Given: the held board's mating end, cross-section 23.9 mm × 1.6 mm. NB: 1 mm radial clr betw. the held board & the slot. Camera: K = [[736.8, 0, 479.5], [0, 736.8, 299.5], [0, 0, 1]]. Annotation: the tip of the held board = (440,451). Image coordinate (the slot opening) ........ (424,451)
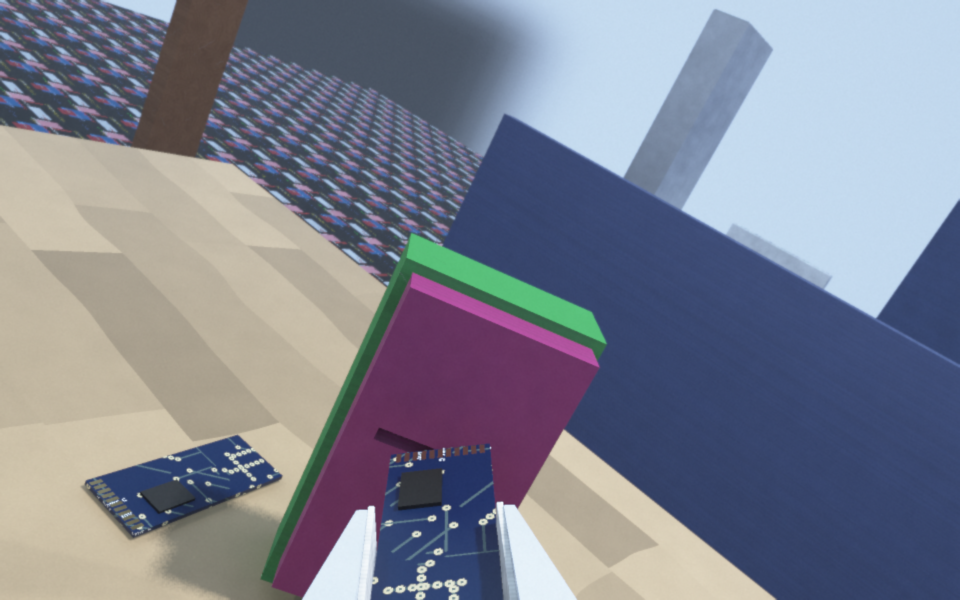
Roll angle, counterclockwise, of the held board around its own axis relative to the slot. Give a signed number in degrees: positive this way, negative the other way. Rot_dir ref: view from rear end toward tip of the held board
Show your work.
Across its tip, its midline runs from (391,456) to (490,445)
Matched to the slot, that would run from (394,433) to (485,468)
So it's rolled about 32° counterclockwise
So: 32
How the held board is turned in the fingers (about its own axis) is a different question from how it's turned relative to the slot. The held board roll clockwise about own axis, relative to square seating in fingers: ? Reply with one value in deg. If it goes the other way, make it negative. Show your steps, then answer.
Across its tip, its midline runs from (391,456) to (490,445)
Square in the fingers, that would run from (390,451) to (490,450)
So it's rolled about 7° counterclockwise
So: -7
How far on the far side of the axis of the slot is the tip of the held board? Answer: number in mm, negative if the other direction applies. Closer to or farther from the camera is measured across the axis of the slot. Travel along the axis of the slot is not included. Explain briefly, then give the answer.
Tip at (440,451), slot at (424,451)
Gap along the axis ≈ 6.6 mm
Pushed straight in, it lands at (441,437)
Its miss has a component of 15.3 px closer to the camera
Scale that way ≈ 3.46 px/mm
Offset = 15.3 / 3.46 = 4.4 mm
So: -4.4
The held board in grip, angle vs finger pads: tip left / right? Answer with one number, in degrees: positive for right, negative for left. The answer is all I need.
2
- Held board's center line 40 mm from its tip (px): (437,565)
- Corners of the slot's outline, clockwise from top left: (378,427), (474,463), (468,475), (373,439)
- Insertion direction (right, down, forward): [-0.03, -0.35, 0.94]
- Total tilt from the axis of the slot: 0°
